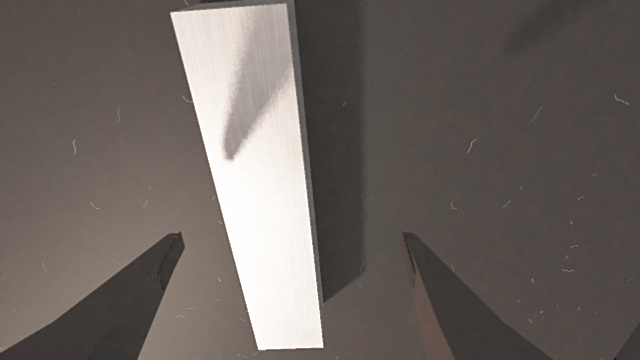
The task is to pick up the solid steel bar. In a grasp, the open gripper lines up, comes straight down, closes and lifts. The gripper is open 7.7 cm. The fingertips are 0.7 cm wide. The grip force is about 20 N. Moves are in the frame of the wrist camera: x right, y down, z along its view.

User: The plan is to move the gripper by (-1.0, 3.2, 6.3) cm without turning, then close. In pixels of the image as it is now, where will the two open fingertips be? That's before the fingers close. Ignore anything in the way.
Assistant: (209, 279) and (354, 279)

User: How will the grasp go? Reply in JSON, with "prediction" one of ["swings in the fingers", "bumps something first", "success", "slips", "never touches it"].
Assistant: {"prediction": "swings in the fingers"}

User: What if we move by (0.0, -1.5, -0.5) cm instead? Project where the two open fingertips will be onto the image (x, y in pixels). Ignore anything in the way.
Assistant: (177, 199) and (404, 198)

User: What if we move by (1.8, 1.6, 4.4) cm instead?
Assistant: (255, 257) and (417, 257)
